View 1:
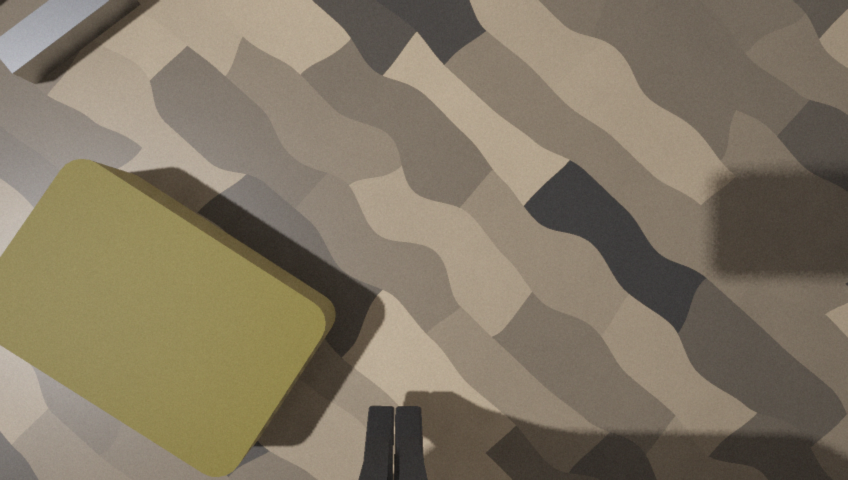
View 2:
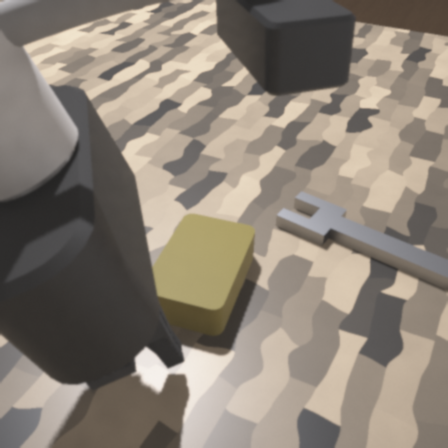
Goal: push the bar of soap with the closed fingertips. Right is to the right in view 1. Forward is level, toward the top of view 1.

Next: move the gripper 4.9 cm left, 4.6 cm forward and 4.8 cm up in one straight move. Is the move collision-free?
Yes
